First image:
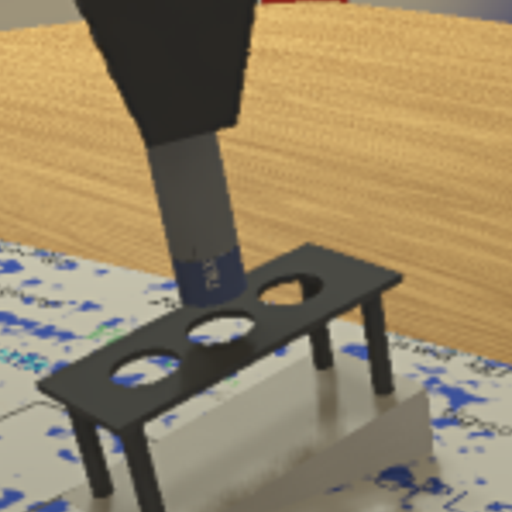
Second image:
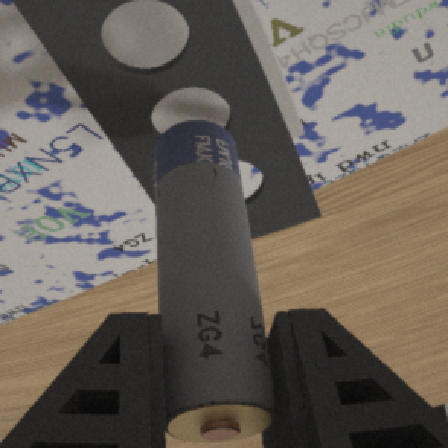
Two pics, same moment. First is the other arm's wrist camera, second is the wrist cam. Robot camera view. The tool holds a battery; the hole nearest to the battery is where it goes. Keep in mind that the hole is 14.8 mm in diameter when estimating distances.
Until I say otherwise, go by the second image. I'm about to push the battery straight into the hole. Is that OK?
Yes. It's lined up and straight, so slide it straight in.
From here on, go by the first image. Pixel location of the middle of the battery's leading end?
(213,292)
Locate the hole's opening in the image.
(219,326)
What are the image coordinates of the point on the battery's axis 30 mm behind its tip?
(184,156)
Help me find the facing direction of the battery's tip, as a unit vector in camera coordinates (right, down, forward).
[0.18, 0.77, 0.61]
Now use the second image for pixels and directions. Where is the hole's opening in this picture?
(191,120)
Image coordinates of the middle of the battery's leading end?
(194,149)
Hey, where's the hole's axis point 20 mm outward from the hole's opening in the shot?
(200,200)
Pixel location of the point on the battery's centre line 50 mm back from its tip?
(219,425)
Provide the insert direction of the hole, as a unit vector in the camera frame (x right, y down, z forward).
[0.00, -0.69, 0.73]
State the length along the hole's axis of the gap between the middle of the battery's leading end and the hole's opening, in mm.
7.9 mm
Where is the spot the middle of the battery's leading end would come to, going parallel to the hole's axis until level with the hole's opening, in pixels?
(191,121)
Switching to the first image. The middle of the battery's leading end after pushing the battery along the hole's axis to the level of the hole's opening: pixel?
(220,325)
